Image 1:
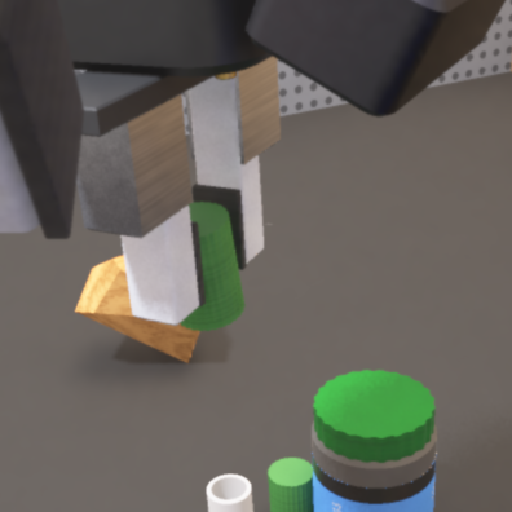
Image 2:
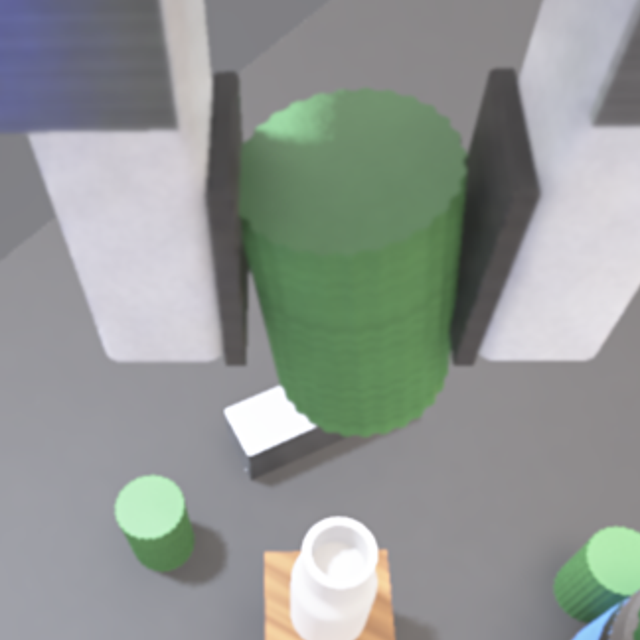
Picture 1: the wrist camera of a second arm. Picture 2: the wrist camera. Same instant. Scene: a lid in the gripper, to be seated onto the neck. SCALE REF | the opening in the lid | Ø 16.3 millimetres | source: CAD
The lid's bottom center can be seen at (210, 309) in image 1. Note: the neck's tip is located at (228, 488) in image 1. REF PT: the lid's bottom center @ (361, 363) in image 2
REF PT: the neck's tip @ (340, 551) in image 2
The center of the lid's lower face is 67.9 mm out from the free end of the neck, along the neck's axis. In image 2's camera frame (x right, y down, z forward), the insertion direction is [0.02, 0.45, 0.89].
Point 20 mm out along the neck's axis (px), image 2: (347, 512)
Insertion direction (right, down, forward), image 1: [0.07, 0.86, 0.51]
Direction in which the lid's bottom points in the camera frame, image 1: [0.16, 0.79, 0.59]
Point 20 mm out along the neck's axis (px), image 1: (224, 439)
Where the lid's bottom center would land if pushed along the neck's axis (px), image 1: (228, 492)
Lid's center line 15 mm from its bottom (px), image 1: (201, 266)

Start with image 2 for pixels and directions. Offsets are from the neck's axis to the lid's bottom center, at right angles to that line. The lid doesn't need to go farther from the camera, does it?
Yes, it does.

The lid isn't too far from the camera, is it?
No, it isn't.
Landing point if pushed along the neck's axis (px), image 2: (330, 555)
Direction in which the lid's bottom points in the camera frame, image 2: [0.16, 0.47, 0.87]
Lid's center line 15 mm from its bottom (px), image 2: (354, 279)

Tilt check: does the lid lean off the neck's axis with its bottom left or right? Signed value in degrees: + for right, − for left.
8

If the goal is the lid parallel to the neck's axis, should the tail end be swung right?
Yes

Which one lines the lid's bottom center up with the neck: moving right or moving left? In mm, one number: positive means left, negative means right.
-2

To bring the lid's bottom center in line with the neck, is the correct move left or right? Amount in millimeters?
2 mm right

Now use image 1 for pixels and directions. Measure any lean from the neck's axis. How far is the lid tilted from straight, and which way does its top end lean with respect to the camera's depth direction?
6 degrees, top end toward the camera

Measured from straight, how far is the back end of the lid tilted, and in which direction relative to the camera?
6°, toward the camera
